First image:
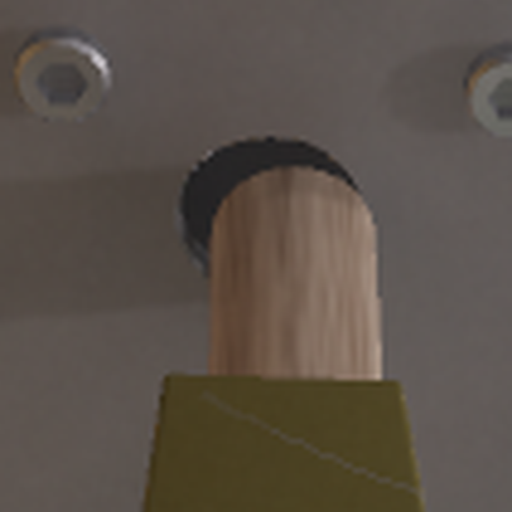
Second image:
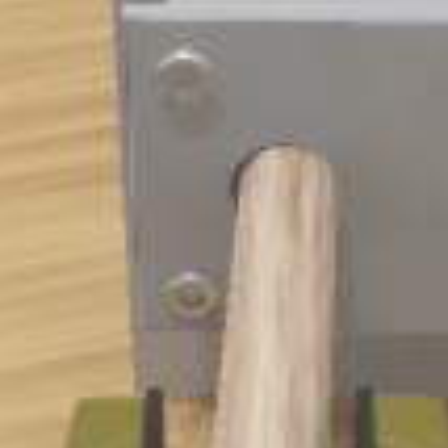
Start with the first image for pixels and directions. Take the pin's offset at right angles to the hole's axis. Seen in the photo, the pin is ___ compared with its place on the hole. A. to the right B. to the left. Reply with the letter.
A

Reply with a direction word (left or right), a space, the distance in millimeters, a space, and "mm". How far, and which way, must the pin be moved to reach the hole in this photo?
left 1 mm

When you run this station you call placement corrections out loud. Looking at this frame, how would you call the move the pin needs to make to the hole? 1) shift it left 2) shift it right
1
